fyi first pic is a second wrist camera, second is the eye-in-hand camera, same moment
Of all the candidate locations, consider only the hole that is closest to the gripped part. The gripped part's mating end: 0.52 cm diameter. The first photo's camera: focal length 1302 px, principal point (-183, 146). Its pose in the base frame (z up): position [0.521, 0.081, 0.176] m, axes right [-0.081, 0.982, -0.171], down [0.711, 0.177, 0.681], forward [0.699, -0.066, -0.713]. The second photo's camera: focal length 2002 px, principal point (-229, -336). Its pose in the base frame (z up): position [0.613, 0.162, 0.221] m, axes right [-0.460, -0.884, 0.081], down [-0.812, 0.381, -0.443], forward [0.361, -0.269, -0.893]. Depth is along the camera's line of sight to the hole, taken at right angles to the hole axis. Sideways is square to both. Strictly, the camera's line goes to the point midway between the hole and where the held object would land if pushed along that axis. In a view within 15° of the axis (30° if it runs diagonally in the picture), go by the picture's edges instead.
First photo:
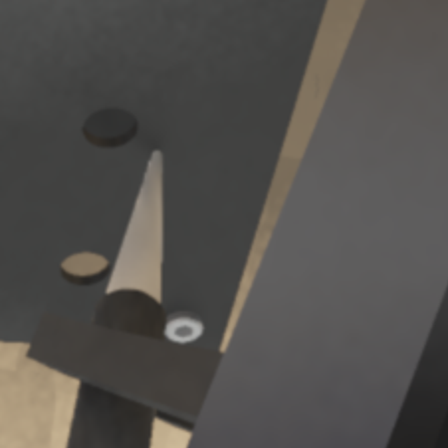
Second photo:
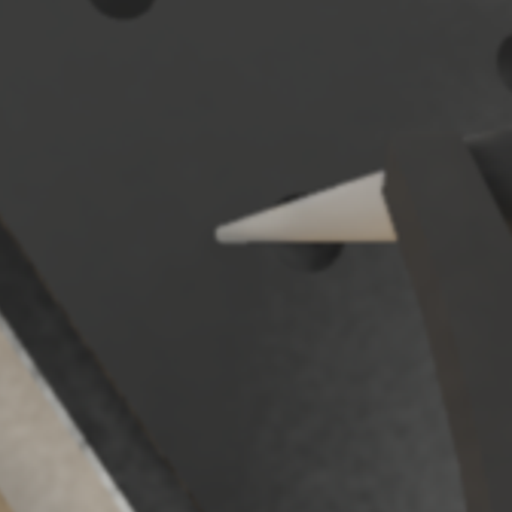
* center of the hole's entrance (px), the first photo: (110, 128)
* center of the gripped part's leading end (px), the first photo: (157, 154)
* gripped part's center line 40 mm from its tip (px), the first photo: (116, 400)
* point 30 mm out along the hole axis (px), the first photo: (138, 353)
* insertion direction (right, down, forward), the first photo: [0.08, -0.69, 0.72]
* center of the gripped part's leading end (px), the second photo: (222, 234)
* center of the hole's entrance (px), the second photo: (306, 232)
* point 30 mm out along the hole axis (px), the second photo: (426, 165)
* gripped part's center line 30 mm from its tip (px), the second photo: (463, 193)
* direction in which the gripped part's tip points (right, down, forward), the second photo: [-0.29, 0.34, 0.89]
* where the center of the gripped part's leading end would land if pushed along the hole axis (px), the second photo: (221, 235)
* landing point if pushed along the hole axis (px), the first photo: (157, 152)
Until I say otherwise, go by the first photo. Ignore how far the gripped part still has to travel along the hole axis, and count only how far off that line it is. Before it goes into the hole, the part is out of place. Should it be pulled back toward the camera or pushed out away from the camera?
Pulled back
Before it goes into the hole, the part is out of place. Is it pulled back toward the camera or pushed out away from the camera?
Pushed out
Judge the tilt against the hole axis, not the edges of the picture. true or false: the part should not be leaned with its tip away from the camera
true
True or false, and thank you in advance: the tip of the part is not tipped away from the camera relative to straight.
False
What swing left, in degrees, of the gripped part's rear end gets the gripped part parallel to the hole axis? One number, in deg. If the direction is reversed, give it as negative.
-10
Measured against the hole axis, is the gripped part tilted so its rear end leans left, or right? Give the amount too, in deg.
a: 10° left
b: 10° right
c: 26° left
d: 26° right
a
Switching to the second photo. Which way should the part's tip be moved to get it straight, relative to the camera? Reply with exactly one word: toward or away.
away
